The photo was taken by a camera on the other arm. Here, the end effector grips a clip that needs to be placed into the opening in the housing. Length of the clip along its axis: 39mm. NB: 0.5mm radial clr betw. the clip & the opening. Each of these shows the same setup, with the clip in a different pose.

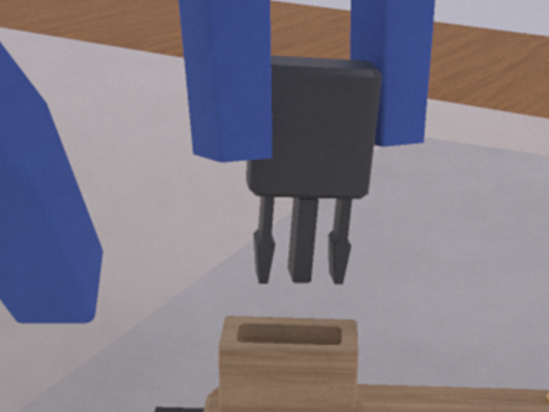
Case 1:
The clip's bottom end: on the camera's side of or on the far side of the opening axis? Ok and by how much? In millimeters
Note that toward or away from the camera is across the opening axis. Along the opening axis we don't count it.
Far side, 12 mm

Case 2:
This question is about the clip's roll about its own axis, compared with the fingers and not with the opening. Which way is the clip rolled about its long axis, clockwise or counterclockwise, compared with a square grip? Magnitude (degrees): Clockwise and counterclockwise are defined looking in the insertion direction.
Clockwise, 22°

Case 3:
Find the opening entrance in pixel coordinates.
x=289, y=334

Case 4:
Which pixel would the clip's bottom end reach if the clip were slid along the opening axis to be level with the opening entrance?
x=298, y=303

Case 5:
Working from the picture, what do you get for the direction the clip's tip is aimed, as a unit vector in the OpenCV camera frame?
[-0.09, 0.91, 0.39]

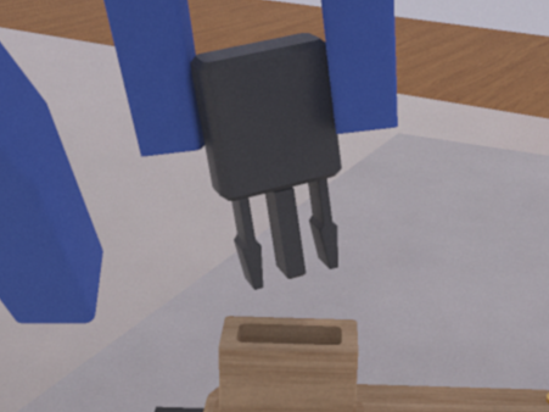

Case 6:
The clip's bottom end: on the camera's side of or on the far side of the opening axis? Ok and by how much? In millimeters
Far side, 4 mm

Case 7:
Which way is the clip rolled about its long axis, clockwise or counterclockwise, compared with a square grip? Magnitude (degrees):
Counterclockwise, 21°

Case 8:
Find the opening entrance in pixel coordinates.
x=289, y=334

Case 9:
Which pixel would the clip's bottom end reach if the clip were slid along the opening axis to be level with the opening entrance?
x=290, y=322

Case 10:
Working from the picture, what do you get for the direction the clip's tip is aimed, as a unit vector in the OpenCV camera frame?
[0.12, 0.90, 0.42]

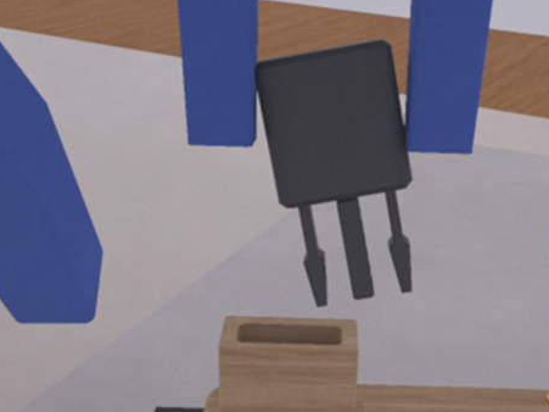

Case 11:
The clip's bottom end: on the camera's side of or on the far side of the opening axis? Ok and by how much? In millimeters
Camera's side, 7 mm

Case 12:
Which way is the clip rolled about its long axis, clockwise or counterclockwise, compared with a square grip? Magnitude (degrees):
Clockwise, 1°

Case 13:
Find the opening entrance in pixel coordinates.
x=289, y=334

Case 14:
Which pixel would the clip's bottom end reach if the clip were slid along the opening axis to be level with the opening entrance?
x=360, y=357

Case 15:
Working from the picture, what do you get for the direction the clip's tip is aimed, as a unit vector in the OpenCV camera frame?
[0.18, 0.95, 0.24]

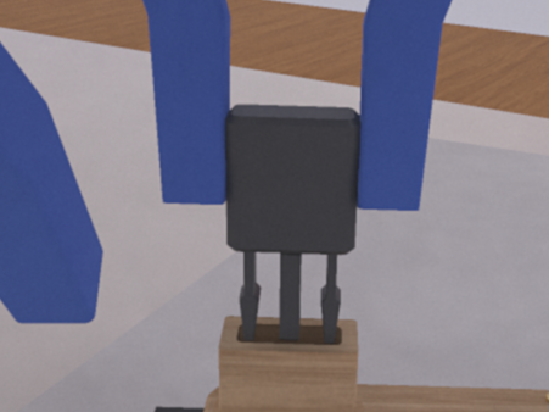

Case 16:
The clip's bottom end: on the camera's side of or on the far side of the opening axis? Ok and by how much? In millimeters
0 mm

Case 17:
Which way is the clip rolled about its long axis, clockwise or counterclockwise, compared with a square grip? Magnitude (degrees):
0°

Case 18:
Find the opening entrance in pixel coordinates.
x=289, y=334

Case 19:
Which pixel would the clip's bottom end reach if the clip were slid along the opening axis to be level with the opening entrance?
x=289, y=334

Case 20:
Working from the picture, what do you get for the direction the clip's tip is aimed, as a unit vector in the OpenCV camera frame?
[-0.03, 0.91, 0.41]

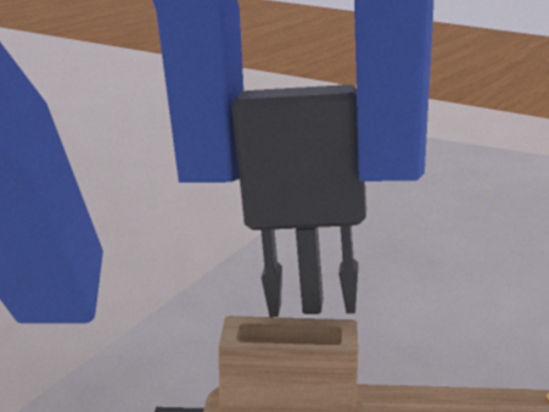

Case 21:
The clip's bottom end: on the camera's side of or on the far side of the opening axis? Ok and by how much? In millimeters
Far side, 8 mm

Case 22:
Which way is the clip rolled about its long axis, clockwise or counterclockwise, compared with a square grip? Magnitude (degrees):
Counterclockwise, 9°

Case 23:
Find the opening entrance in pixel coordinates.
x=289, y=334

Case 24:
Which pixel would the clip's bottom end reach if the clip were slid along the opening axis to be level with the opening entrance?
x=313, y=313

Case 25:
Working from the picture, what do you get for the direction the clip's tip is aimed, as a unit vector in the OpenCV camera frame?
[0.07, 0.93, 0.36]
